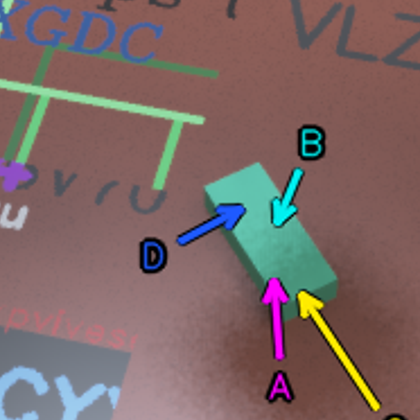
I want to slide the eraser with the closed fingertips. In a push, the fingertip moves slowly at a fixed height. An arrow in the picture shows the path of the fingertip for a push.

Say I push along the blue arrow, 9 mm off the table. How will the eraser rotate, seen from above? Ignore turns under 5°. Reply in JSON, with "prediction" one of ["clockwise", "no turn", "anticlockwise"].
{"prediction": "clockwise"}
